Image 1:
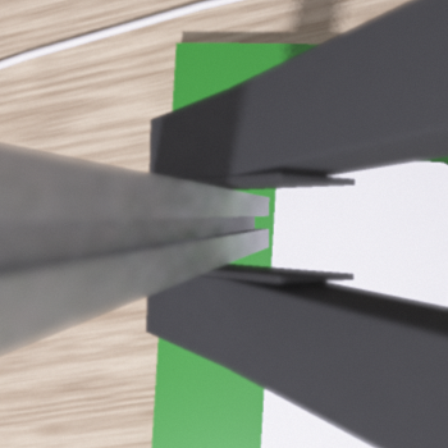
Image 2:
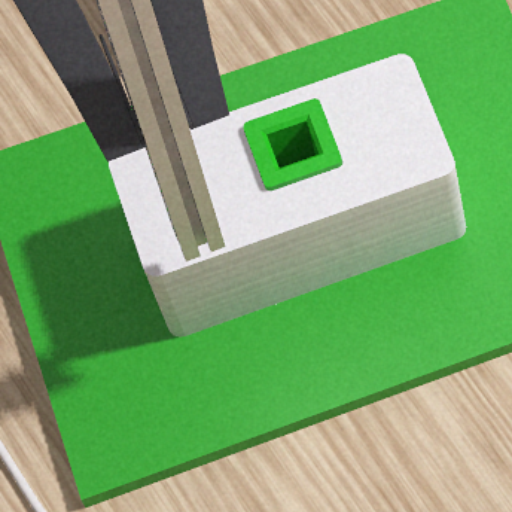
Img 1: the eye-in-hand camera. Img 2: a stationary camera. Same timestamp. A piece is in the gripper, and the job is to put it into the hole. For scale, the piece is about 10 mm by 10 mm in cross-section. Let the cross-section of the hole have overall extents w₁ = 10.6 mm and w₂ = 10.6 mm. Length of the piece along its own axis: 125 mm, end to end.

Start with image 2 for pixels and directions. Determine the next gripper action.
Roll the piece 2° clockwise, as seen from its rear end. Shift the piece 28.6 mm right and 27.7 mm away from the camera. Then slide it straight in.
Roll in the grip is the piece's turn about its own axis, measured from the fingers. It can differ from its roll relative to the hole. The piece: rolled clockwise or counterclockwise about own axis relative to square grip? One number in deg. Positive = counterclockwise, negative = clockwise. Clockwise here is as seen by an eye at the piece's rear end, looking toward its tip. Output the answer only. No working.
0
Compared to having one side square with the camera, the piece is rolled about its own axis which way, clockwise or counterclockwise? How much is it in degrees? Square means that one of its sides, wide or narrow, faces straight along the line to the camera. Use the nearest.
Counterclockwise, 4°
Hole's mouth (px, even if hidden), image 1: (369,367)
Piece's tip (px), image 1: (244,221)
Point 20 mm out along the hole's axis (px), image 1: (372,385)
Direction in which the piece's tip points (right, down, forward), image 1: [0.21, 0.01, 0.98]
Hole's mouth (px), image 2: (292,142)
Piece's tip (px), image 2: (199,237)
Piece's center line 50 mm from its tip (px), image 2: (164,131)
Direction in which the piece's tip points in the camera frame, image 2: [0.00, 0.50, 0.86]
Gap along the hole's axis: 16.8 mm
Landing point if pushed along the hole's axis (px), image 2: (210,269)
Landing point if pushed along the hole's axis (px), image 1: (254,222)
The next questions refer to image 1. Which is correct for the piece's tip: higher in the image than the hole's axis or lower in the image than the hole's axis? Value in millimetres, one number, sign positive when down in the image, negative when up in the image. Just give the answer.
-31.1
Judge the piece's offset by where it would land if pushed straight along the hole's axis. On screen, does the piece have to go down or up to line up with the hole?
Down
